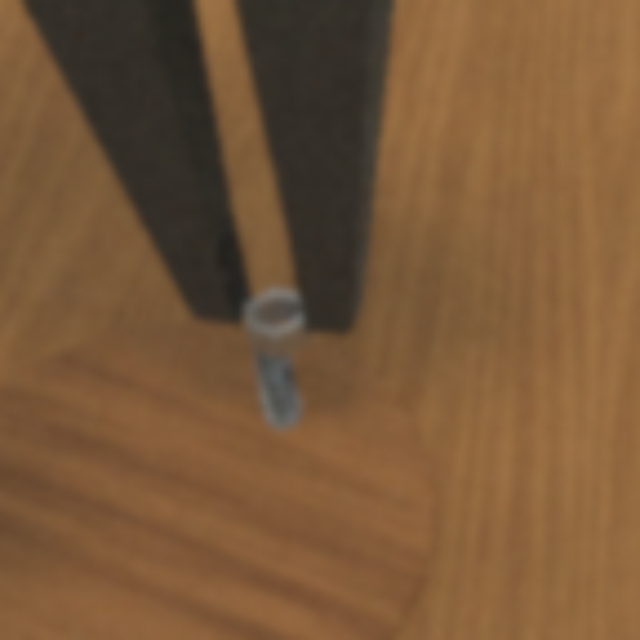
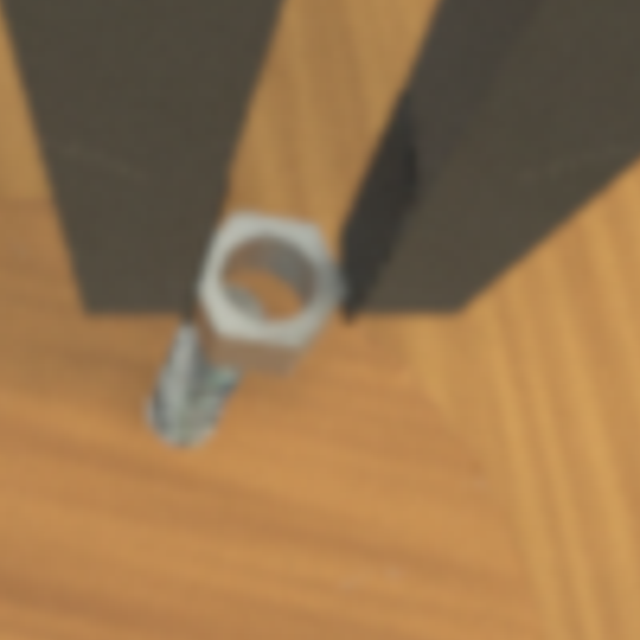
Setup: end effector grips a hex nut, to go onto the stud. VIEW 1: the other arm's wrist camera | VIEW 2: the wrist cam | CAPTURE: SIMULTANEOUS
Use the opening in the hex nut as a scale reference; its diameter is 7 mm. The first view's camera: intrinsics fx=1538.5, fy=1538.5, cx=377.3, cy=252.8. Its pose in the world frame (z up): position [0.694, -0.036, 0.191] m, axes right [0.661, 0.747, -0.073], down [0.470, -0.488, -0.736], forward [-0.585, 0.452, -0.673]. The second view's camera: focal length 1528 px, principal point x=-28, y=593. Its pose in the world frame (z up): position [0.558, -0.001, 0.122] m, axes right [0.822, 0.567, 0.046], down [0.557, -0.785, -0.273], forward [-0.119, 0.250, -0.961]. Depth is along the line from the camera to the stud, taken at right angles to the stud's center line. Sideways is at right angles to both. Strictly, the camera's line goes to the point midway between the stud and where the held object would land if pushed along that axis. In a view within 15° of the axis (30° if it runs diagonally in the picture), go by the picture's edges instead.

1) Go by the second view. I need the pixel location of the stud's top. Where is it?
x=226, y=317

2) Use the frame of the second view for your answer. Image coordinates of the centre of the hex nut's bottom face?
x=255, y=313

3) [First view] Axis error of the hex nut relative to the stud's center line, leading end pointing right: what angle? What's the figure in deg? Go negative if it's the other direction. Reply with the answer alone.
+2

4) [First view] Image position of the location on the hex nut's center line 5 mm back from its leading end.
x=276, y=312

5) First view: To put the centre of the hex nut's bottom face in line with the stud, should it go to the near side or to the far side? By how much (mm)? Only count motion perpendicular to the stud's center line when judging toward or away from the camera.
Far side, 0.7 mm

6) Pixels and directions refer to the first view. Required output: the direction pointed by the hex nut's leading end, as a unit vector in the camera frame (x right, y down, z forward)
[0.11, 0.76, 0.64]

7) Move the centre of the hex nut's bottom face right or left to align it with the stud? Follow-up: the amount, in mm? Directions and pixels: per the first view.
Left, 1.9 mm

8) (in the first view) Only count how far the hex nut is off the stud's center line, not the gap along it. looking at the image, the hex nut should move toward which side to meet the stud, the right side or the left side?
the left side

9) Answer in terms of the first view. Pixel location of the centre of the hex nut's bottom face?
x=281, y=335

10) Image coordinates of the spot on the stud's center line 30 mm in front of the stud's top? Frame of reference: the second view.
x=340, y=69

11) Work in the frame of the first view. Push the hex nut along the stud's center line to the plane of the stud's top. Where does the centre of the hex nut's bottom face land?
x=281, y=337

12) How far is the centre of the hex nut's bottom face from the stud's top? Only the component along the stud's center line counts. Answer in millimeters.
0.4 mm

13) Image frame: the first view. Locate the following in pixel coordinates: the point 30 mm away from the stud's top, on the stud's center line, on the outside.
x=244, y=189

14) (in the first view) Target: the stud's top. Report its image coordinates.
x=269, y=336

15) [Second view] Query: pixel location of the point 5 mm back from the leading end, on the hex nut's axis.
x=267, y=279

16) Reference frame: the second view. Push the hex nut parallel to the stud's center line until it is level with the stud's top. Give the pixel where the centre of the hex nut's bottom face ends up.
x=253, y=316

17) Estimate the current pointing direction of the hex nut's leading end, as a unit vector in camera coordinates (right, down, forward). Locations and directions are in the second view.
[0.00, 0.31, 0.95]

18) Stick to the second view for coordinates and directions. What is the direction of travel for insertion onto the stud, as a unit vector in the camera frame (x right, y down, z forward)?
[-0.05, 0.27, 0.96]

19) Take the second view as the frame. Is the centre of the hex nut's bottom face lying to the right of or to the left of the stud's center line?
Right

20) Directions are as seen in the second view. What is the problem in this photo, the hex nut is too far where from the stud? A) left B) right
B
